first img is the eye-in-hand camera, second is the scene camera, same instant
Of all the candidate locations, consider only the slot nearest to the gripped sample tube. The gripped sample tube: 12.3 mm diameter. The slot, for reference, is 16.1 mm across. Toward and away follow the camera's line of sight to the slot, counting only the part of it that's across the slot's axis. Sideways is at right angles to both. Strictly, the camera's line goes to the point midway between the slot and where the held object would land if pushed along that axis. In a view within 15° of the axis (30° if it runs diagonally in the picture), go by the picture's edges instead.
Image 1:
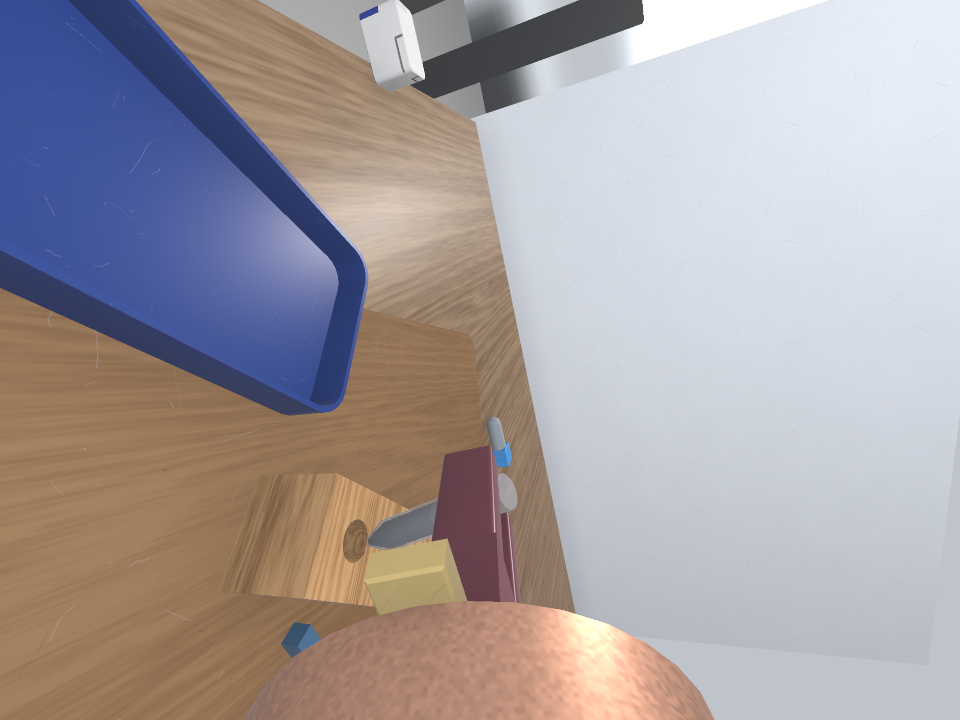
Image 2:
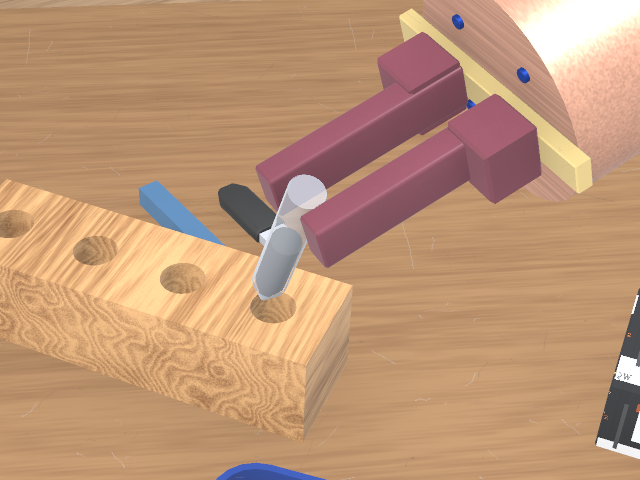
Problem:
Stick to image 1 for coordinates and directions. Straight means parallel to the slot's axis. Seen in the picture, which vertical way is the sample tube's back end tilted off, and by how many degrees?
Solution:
Up, 14°

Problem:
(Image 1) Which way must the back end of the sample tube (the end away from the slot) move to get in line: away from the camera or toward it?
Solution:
Away from the camera

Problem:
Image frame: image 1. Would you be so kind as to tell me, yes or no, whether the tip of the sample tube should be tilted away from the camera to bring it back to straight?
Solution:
No

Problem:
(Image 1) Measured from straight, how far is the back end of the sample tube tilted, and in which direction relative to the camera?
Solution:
16°, toward the camera

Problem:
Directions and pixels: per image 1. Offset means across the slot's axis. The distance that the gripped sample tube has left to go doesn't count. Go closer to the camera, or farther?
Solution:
Closer.

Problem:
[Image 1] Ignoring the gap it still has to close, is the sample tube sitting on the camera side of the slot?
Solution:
No

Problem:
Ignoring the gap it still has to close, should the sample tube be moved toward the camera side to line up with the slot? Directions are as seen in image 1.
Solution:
Yes
